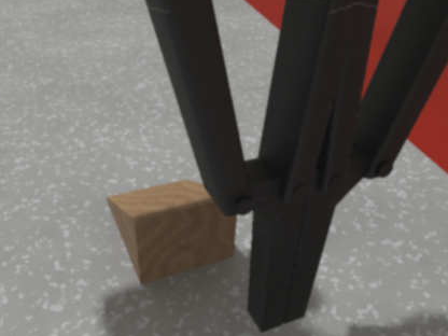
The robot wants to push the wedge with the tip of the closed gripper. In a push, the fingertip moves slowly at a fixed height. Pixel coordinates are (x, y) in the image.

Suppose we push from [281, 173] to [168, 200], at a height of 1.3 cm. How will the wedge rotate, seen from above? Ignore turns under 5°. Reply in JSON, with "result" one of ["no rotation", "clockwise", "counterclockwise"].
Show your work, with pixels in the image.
In the image, it goes mostly left.
The center of mass is at [171, 218].
The push's line passes above the center of mass.
Pushing left, above the center of mass, turns it counterclockwise.
Answer: {"result": "counterclockwise"}
